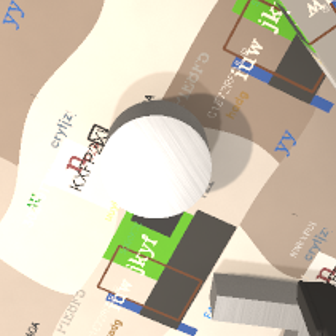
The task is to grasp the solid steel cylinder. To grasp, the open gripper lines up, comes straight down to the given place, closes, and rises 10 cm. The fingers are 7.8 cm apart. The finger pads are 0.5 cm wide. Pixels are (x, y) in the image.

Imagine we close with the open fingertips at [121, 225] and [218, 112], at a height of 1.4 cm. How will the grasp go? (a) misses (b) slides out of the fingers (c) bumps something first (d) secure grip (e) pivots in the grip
d
